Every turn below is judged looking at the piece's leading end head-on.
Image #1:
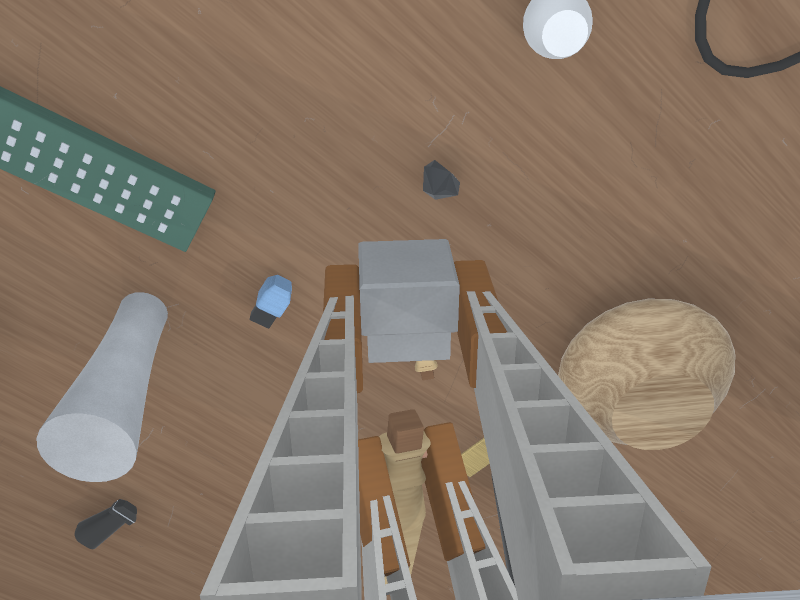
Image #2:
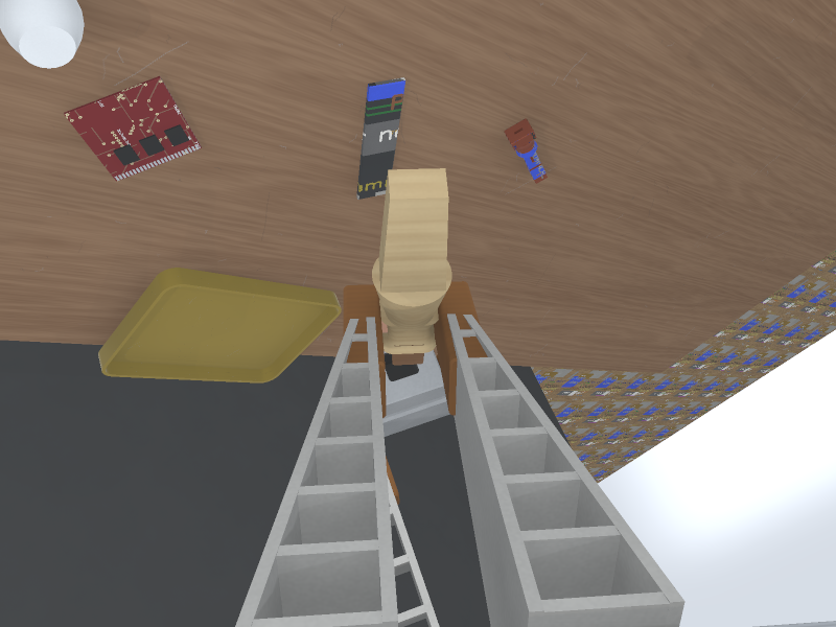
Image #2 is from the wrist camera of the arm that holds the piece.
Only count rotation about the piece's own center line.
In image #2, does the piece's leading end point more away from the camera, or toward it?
away

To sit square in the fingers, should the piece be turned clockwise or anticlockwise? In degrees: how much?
0.0°

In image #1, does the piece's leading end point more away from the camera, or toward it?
toward
